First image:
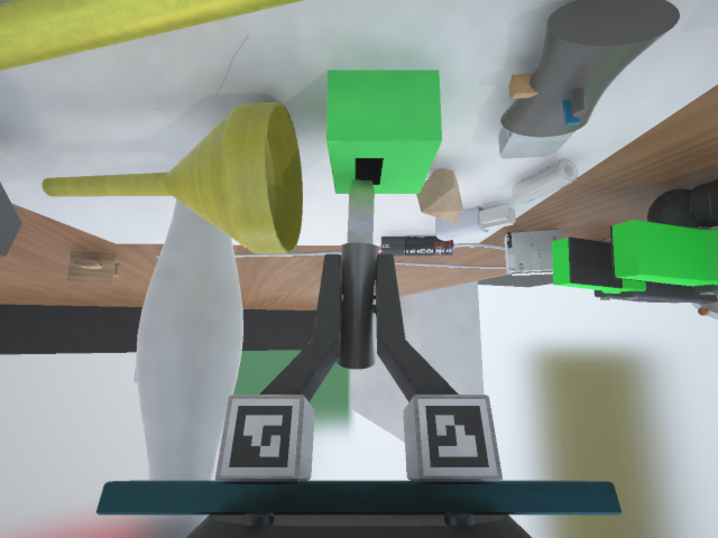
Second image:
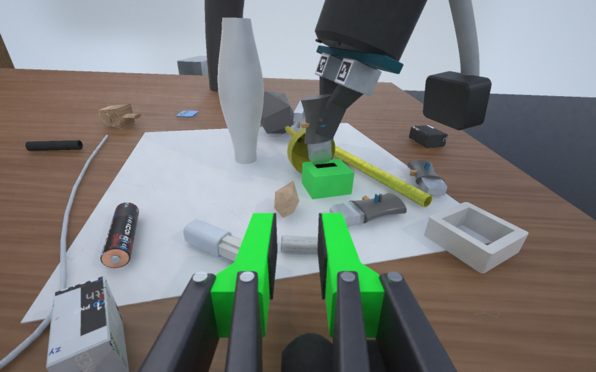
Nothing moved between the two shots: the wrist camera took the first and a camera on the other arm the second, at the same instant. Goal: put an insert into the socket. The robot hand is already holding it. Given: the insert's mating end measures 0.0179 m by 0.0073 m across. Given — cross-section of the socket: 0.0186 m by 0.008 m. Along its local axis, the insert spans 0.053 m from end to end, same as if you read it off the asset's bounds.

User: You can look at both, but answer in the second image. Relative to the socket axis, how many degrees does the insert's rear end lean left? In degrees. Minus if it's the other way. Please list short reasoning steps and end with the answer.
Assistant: Tip at (320, 162)
50 mm back along its center line: (316, 101)
If it were straight, that would be at (324, 101)
The difference has a component of 8.3 px left
At about 1.32 px/mm, that's 8.3 / 1.32 = 6.3 mm
Its rear end leans asin(6.3 / 50) = 7° that way, so its tip points right
=> +7
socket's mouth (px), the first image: (368, 172)
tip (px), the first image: (362, 186)
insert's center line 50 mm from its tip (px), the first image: (356, 348)
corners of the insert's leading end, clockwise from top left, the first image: (352, 179), (372, 180), (370, 193), (353, 192)
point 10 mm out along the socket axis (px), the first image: (368, 204)
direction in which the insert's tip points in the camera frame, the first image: [0.04, -1.00, 0.05]
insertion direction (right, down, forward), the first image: [0.00, -0.99, 0.17]
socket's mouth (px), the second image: (325, 165)
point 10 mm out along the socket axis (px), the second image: (326, 154)
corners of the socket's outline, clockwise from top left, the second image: (313, 164), (334, 162), (337, 166), (316, 168)
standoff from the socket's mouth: 2.7 mm
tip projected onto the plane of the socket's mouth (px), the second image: (320, 165)
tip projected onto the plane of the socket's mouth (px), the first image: (362, 178)
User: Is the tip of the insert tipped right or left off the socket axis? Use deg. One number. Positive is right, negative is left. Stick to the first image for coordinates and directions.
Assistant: +2
